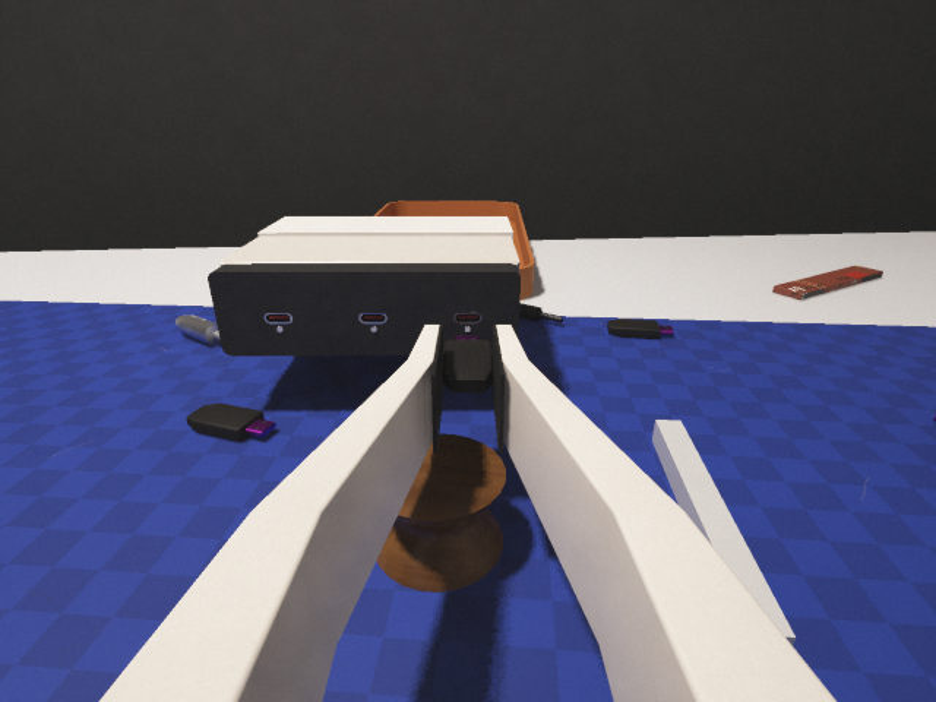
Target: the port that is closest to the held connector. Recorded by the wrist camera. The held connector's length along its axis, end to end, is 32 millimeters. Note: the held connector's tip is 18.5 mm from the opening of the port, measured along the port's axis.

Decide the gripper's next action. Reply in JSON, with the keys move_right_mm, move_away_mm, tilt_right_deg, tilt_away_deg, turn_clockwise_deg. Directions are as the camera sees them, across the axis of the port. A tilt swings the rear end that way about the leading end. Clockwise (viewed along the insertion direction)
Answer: {"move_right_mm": 0.1, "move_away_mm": 0.0, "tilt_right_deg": 0, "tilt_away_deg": 0, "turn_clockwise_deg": 0}

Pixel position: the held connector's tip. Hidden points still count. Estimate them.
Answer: (467,339)

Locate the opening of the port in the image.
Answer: (467,318)

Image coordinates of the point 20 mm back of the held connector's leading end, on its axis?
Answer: (468,367)

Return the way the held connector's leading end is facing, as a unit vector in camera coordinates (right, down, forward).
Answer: [-0.01, -0.41, 0.91]

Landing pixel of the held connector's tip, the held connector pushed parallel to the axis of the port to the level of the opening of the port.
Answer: (467,318)

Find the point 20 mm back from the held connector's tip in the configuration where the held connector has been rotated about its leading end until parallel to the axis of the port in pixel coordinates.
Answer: (467,367)
